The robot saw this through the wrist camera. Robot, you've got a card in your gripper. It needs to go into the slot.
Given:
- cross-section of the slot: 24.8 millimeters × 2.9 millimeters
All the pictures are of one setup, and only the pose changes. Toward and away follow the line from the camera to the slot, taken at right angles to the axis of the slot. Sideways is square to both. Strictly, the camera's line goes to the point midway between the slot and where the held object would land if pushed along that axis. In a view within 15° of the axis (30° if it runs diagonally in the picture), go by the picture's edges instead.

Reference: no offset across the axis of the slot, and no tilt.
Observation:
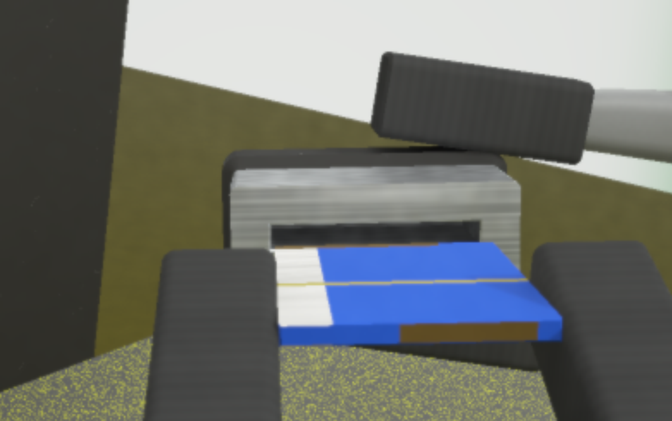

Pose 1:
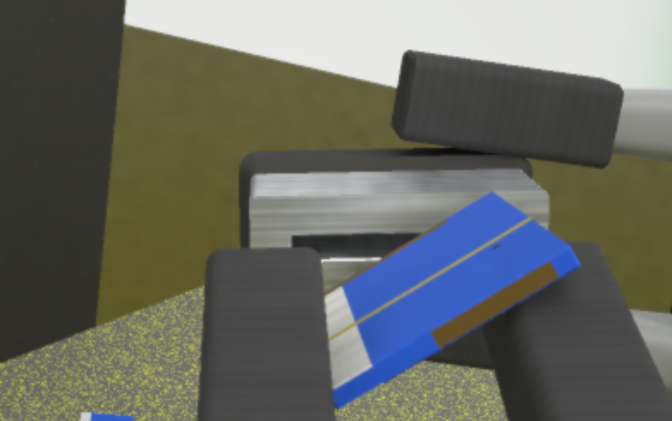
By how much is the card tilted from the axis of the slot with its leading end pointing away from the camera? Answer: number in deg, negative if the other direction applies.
+2

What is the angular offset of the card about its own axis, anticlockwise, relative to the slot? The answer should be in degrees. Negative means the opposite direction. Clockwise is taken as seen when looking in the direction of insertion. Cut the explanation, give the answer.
+30

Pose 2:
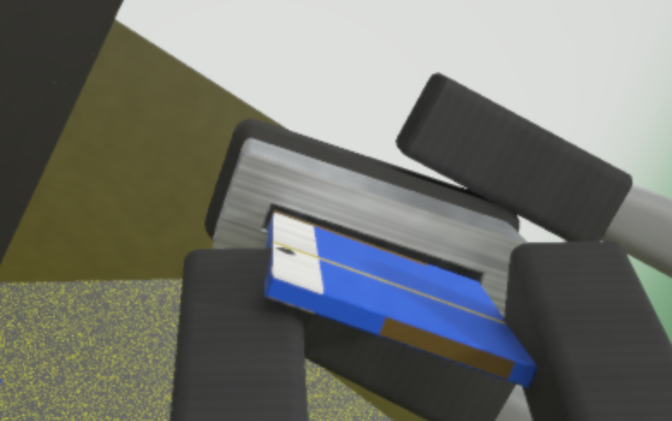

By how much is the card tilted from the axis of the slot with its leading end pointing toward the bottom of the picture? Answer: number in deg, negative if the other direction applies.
0

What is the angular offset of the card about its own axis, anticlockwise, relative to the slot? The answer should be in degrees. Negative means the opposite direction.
-1

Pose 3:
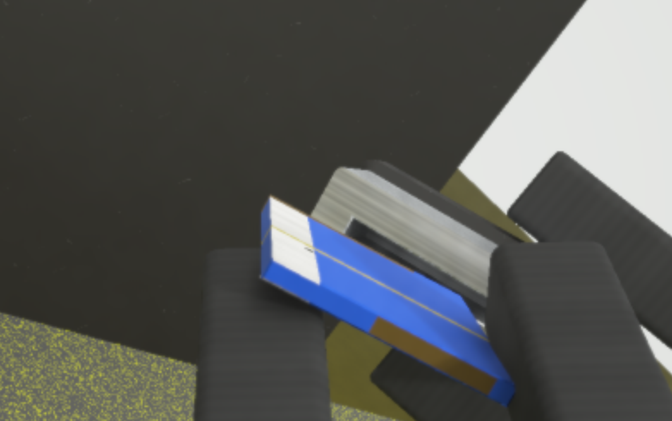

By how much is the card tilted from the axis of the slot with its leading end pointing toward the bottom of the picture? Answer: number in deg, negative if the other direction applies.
-10

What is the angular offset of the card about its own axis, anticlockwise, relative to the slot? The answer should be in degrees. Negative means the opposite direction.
0

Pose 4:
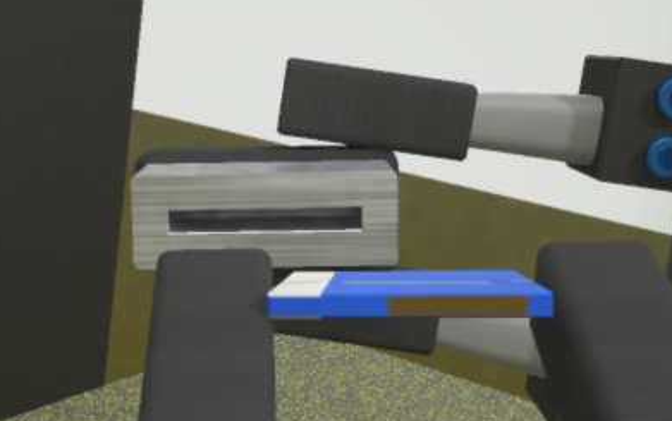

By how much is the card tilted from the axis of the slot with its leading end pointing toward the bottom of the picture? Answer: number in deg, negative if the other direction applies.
+7

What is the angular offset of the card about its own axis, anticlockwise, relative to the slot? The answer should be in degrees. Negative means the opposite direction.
0

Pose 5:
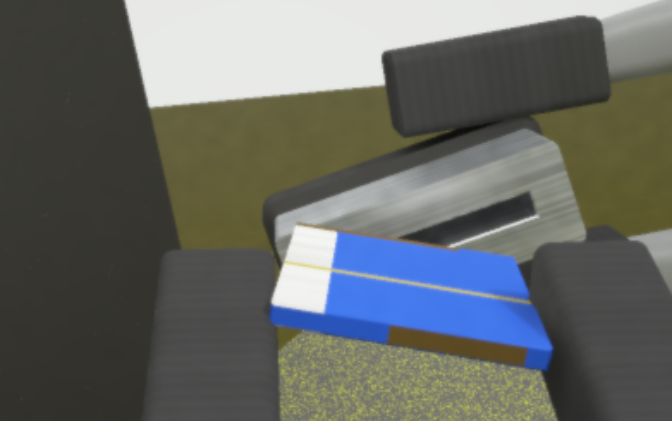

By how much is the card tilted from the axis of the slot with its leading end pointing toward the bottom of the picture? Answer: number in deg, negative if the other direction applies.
-2

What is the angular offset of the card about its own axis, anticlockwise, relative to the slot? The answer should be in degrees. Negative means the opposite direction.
-28

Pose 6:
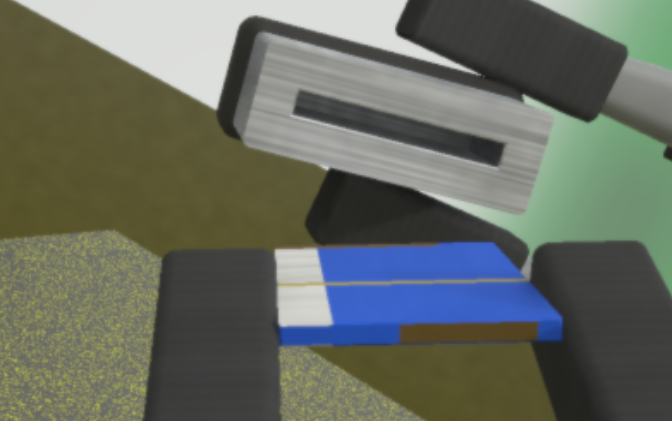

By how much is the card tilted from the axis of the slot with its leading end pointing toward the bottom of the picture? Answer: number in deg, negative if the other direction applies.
+2

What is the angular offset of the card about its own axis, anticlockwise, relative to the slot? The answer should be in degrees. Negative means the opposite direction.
+16

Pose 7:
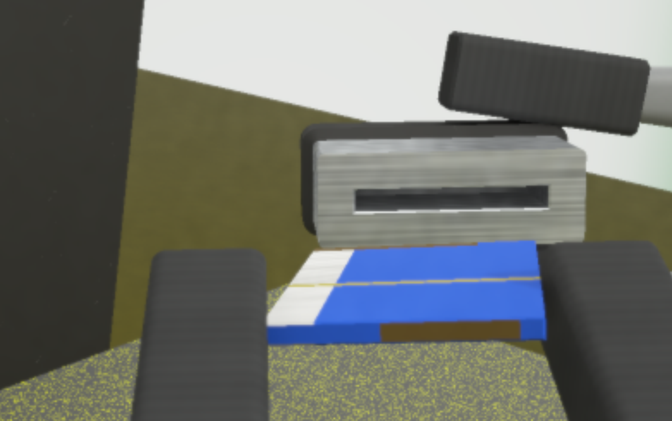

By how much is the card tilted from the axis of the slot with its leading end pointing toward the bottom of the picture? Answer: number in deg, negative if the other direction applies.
0

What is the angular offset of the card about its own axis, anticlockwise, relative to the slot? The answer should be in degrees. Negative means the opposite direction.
+3
